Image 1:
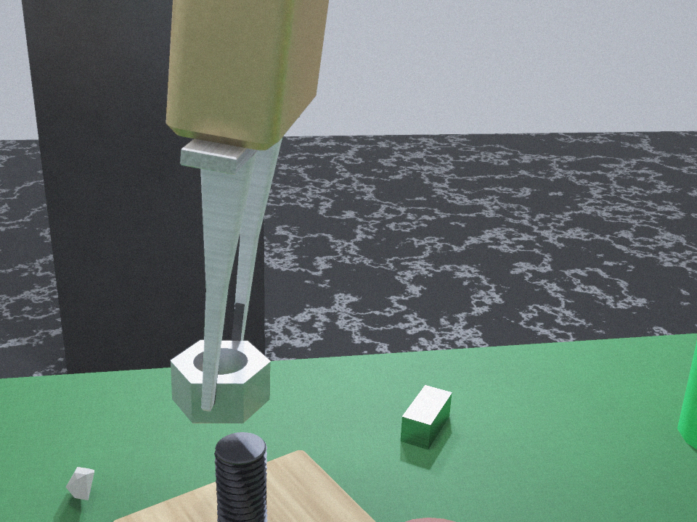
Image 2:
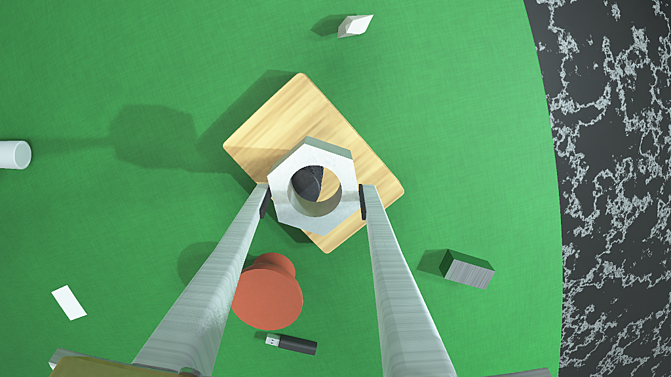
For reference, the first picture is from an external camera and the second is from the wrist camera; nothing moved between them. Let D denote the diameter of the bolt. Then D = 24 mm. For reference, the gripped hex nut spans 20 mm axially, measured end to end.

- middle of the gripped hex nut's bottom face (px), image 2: x=315, y=178
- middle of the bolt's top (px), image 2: x=299, y=189
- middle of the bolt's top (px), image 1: x=240, y=446

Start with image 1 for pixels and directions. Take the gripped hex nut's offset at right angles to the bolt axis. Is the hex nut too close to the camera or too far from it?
Too far

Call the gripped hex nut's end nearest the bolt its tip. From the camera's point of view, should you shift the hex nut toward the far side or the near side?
The near side

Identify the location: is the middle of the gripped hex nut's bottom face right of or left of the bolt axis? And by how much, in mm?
left, 8 mm

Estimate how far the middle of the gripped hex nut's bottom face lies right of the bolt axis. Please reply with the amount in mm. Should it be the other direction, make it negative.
-8
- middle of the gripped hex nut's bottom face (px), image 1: x=221, y=399
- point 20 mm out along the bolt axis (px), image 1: x=239, y=409
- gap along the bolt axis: 17 mm
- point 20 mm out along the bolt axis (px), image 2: x=295, y=202
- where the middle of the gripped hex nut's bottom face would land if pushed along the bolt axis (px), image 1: x=222, y=430
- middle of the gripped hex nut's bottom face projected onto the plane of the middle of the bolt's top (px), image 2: x=317, y=170
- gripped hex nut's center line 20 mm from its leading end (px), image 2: x=314, y=191

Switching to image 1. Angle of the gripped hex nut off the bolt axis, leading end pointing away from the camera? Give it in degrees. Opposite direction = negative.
-1

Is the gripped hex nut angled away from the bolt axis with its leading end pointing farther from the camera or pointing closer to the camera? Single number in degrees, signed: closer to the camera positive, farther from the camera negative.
+1
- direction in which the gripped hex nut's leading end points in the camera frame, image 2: [-0.01, -0.31, 0.95]
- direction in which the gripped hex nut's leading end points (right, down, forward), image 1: [-0.05, 0.93, 0.38]
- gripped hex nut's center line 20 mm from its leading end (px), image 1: x=220, y=361

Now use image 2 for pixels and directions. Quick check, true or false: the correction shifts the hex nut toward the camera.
False

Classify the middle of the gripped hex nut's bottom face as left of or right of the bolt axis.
right
